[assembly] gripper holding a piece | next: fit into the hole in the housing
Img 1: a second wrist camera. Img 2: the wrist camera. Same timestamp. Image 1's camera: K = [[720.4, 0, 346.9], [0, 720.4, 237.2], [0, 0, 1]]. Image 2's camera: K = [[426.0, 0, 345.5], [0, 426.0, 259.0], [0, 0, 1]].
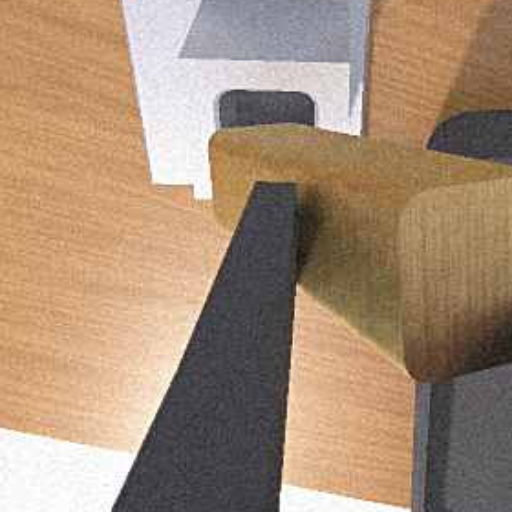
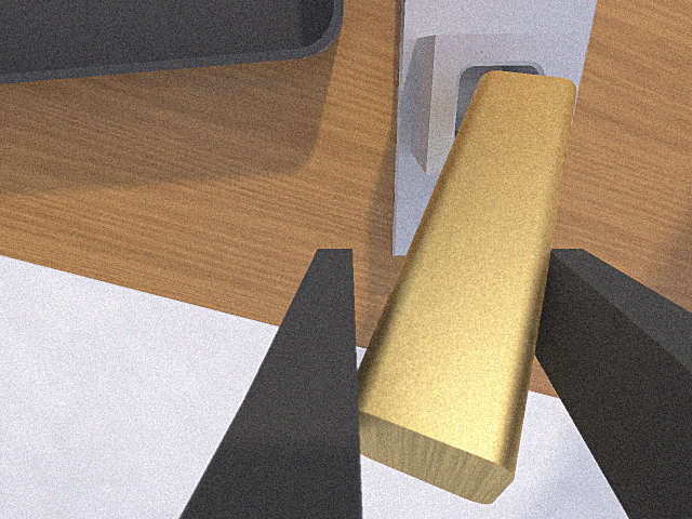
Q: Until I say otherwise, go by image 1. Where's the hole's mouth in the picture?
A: (267, 135)
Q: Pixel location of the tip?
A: (260, 176)
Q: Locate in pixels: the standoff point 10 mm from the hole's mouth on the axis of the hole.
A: (263, 160)
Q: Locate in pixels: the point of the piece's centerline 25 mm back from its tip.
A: (303, 195)
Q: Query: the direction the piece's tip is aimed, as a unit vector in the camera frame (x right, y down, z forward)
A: [-0.40, -0.21, 0.89]
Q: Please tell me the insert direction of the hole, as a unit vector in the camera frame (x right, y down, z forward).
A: [0.00, -0.63, 0.78]
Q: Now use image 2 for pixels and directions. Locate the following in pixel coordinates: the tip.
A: (518, 116)
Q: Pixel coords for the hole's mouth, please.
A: (496, 108)
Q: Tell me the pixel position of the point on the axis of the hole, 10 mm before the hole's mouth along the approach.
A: (509, 113)
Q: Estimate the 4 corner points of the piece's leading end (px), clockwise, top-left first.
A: (480, 68), (581, 79), (553, 160), (468, 146)
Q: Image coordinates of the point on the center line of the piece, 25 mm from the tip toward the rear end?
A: (498, 185)
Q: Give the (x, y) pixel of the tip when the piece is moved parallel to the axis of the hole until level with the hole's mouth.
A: (496, 108)
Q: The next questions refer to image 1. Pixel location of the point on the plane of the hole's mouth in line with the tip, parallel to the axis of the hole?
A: (267, 135)
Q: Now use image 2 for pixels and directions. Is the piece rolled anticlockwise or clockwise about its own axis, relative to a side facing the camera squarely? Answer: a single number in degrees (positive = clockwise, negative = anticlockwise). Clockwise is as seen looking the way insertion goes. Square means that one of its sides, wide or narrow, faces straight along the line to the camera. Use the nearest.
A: -2
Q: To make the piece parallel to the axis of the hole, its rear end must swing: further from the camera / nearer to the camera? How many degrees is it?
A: 16° further
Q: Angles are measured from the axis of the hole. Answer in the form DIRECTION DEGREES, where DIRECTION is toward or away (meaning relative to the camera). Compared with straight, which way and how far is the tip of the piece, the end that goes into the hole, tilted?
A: away 16
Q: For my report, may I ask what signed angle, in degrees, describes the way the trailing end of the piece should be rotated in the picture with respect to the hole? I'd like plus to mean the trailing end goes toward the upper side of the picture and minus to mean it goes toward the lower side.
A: +31°
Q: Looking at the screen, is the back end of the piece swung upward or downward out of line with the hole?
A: downward
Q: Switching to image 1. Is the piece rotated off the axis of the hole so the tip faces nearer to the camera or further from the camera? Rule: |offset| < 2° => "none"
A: further
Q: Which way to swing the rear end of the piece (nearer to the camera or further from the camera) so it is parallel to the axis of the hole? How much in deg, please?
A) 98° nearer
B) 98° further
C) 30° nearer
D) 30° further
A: D
